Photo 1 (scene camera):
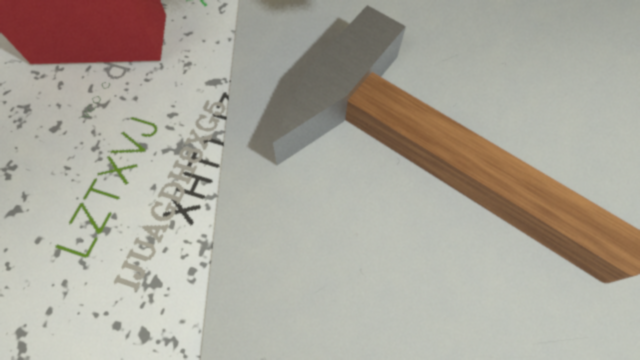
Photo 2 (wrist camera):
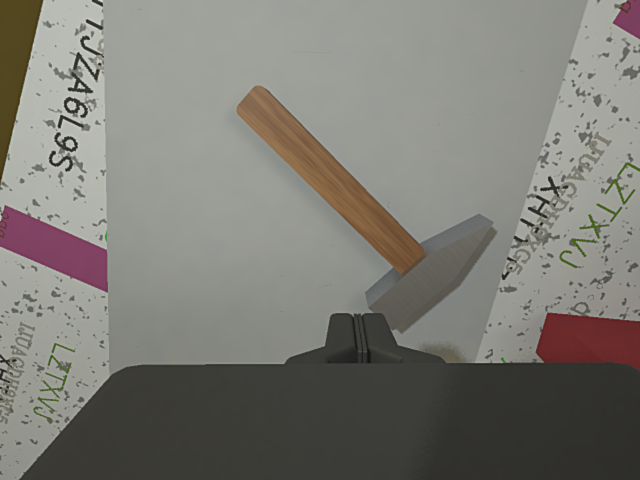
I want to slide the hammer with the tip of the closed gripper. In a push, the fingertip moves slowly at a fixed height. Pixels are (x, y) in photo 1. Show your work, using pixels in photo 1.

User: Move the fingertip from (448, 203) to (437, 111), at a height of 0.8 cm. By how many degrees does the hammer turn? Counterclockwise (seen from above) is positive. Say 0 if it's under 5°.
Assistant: Center of mass: (355, 85)
Looking along the push, its line passes 5.3 cm right of the center of mass.
Pushing on the right turns it counterclockwise.
Answer: 35
